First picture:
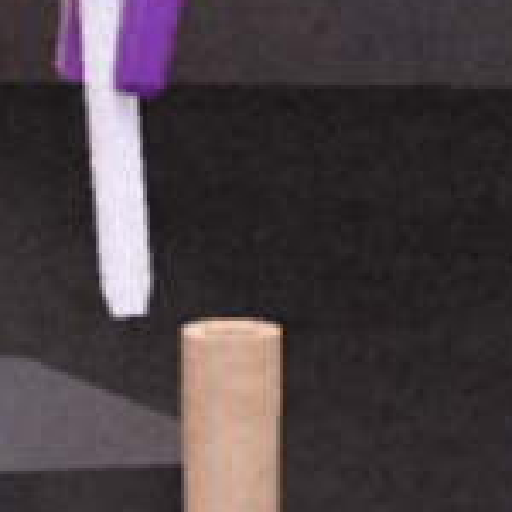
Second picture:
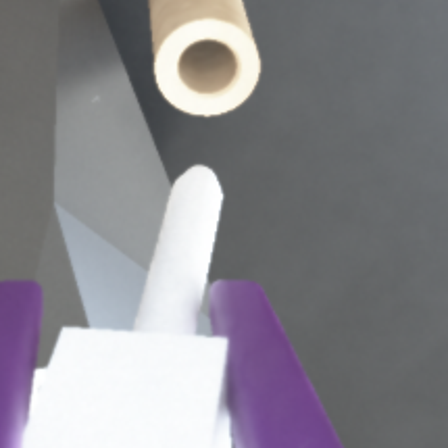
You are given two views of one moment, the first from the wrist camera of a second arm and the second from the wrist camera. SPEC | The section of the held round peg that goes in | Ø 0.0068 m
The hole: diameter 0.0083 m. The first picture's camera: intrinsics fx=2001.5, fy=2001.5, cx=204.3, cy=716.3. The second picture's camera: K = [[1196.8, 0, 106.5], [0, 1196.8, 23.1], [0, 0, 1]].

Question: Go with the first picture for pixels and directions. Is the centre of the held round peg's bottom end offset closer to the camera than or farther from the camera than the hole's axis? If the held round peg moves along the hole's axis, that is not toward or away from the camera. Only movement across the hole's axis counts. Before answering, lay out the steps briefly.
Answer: The first picture: tip at [128, 314], hole at [231, 330]
The second picture: tip at [200, 180], hole at [207, 68]
Let g be the gap along the axis, d the offset away from the first picture's camera, and s the offset to the right in the first picture
s ≈ -14.9 mm
In the first picture it looks 2.2 mm out along the axis: 0.98 g + 0.2 d + 0.01 s = 2.2
In the second picture it looks -3.9 mm across the axis (right is positive): -0.85 d + 0.52 s = -3.9
Solving: g = 3.3 mm, d = -4.5 mm
Answer: Closer

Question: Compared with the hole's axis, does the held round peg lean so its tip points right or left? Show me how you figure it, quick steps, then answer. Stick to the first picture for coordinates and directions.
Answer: Tip at [128, 314]
30 mm back along its center line: [111, 96]
If it were straight, that would be at [125, 95]
The difference has a component of 14.8 px left
At about 7.21 px/mm, that's 14.8 / 7.21 = 2.1 mm
Its rear end leans asin(2.1 / 30) = 4° that way, so its tip points right
Answer: Right

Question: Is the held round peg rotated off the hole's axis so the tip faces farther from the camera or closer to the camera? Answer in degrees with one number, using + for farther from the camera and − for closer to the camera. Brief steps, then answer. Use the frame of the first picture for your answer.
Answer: If it were straight, the held round peg would be seen about 79° from end-on
It's seen about 89° from end-on
Its rear end leans 89 - 79 = 10° farther from the camera, so its tip points closer to the camera
Answer: -10

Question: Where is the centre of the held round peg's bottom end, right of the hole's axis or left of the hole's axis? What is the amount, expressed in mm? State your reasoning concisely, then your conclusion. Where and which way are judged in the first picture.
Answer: Tip at [128, 314], hole at [231, 330]
Gap along the axis ≈ 3.2 mm
Pushed straight in, it lands at [128, 336]
Its miss has a component of 102.6 px left
Scale that way ≈ 6.91 px/mm
Offset = 102.6 / 6.91 = 14.8 mm
Answer: Left, 14.8 mm

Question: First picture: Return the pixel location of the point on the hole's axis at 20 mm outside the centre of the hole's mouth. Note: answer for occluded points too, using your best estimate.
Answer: [232, 189]

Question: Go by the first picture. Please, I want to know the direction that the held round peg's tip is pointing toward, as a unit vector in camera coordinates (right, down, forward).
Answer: [0.07, 0.97, 0.21]

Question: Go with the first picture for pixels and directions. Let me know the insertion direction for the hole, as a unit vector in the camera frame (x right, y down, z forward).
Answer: [0.00, 0.93, 0.38]

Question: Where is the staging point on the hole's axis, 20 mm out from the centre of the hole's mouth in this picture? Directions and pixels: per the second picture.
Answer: [220, 134]

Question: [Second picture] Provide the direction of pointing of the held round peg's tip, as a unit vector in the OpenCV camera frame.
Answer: [0.19, -0.37, 0.91]

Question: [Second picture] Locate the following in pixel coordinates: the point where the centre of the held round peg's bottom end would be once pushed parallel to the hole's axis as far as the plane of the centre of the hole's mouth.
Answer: [198, 168]
